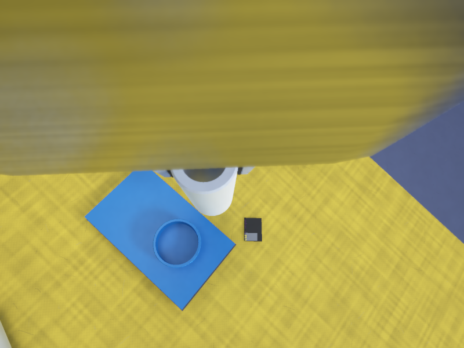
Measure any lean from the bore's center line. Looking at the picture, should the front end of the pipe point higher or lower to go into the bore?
lower
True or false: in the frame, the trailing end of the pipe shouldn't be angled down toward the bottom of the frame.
True
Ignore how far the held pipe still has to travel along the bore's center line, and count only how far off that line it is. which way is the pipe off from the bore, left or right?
right
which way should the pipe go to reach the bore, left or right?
left
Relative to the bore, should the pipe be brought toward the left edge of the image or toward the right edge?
It should be brought toward the left edge.
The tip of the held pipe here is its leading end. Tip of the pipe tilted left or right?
Right
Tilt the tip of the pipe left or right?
Left
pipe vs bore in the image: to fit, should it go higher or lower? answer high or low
low
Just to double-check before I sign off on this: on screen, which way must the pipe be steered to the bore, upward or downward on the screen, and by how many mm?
Downward, 32.4 mm
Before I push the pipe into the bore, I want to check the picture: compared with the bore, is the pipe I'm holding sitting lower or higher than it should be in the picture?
higher
